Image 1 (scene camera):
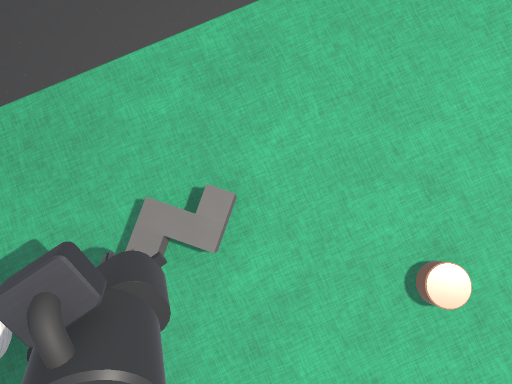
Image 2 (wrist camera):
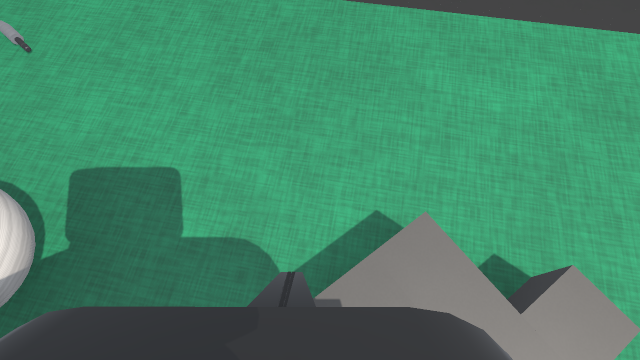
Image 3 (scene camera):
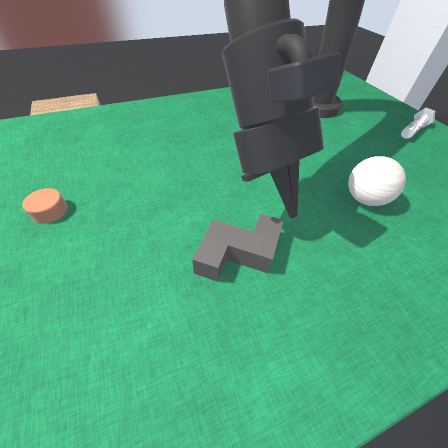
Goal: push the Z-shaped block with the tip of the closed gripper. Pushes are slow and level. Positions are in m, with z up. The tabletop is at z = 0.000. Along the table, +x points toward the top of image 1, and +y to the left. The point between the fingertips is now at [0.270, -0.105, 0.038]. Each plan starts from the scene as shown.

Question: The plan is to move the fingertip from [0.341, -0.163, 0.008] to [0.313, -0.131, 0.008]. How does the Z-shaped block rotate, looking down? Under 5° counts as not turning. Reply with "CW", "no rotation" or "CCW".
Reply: CCW

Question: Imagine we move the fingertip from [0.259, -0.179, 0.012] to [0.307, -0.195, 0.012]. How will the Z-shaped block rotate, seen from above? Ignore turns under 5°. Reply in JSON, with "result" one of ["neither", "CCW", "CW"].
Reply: {"result": "CCW"}

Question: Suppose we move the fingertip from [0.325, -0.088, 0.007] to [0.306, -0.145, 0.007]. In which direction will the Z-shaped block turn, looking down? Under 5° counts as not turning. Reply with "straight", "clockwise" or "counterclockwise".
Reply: straight

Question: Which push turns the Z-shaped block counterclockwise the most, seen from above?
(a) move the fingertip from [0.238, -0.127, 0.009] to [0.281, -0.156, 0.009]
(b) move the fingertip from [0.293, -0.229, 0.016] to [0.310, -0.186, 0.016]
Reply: (b)

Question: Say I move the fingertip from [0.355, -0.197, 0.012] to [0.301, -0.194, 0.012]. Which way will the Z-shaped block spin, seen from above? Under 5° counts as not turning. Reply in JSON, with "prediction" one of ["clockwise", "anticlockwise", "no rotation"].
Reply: {"prediction": "clockwise"}

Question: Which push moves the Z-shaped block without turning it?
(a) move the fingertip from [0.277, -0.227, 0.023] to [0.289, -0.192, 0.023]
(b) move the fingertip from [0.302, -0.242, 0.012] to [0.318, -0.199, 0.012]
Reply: (a)
